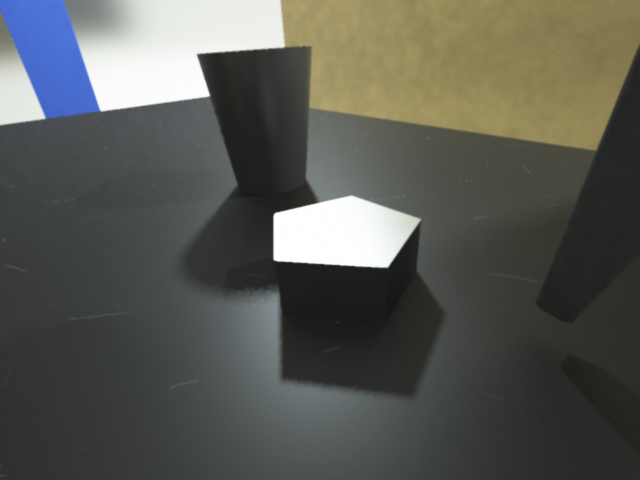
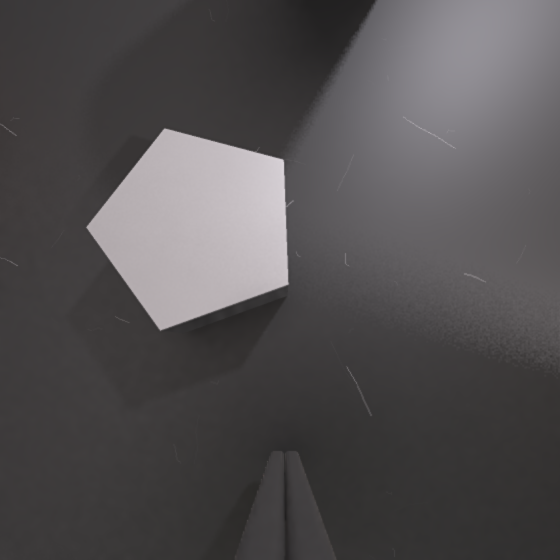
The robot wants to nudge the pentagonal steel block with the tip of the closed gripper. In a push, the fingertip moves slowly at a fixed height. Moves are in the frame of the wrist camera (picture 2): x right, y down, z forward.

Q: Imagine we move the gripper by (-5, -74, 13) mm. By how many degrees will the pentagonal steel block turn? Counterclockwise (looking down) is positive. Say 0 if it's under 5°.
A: 26
